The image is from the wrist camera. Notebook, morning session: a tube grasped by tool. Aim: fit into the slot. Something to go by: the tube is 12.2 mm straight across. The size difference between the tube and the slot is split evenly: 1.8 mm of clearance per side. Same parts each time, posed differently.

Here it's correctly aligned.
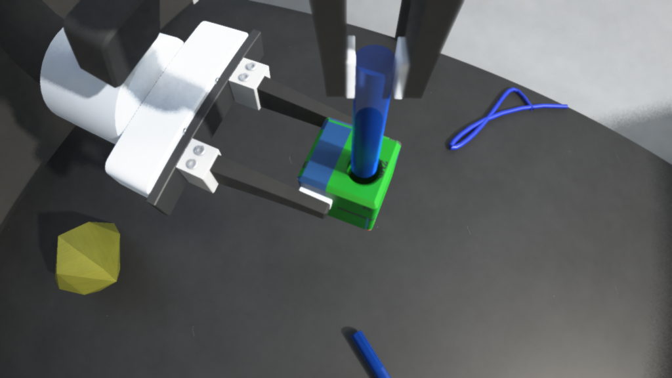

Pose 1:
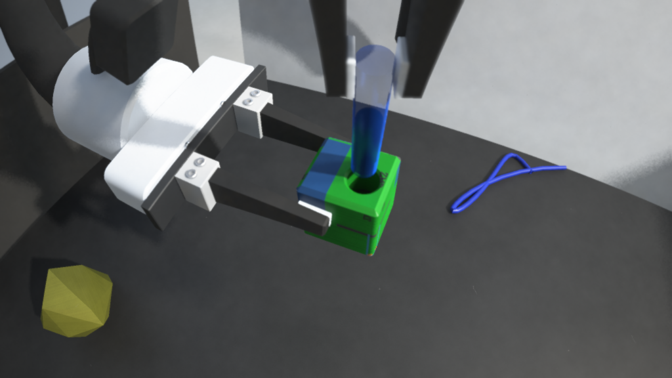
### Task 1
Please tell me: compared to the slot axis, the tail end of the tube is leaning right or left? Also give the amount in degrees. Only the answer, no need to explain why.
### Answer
Right, 1°
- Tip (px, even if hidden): [363, 166]
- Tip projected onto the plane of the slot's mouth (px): [363, 171]

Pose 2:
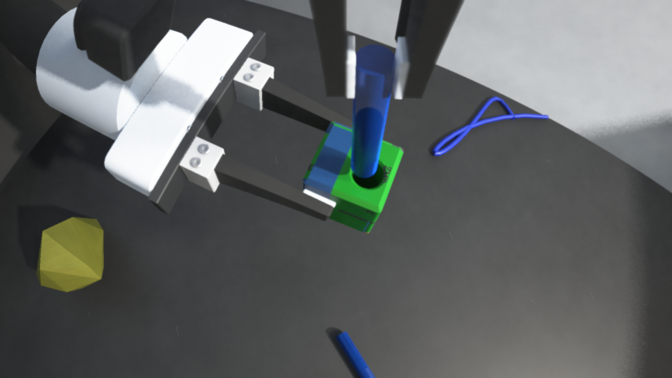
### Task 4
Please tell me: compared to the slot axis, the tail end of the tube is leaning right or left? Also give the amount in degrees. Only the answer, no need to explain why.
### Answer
Left, 4°
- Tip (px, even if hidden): [363, 166]
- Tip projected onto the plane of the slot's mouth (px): [362, 172]

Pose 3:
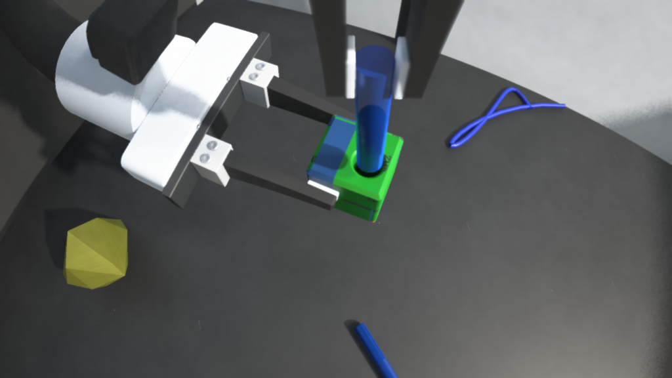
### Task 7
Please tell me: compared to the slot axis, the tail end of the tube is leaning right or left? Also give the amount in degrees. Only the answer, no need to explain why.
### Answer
Left, 2°
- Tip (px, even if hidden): [369, 161]
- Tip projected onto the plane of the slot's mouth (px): [368, 170]

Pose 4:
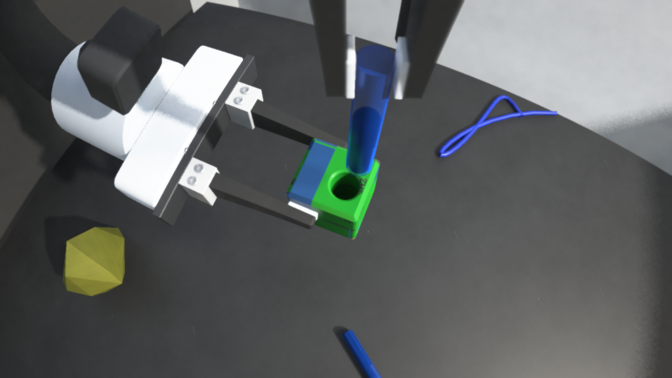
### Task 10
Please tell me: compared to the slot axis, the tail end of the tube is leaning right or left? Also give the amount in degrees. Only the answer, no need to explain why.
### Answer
Right, 2°
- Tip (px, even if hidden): [358, 165]
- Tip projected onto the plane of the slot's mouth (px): [357, 184]

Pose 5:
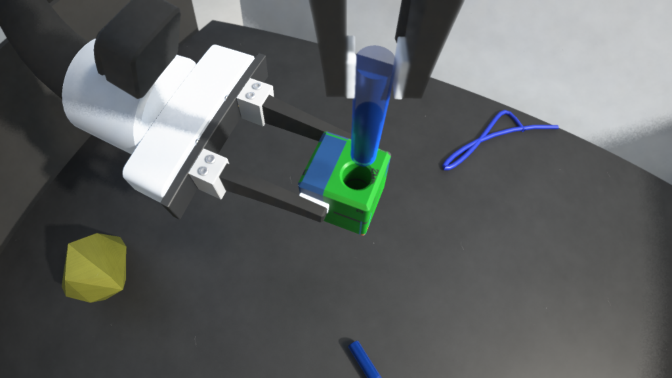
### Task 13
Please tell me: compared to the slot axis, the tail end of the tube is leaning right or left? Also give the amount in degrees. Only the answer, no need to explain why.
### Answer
Right, 1°
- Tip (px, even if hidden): [363, 154]
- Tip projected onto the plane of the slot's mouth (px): [361, 176]

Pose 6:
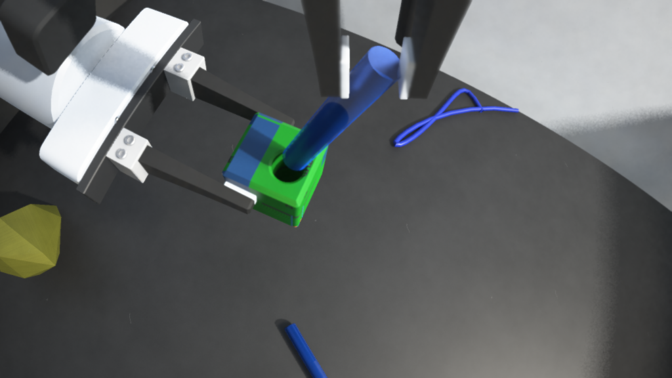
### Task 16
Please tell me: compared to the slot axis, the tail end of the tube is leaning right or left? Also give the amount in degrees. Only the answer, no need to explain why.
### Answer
Right, 20°
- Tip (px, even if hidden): [294, 158]
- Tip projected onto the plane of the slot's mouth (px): [294, 164]
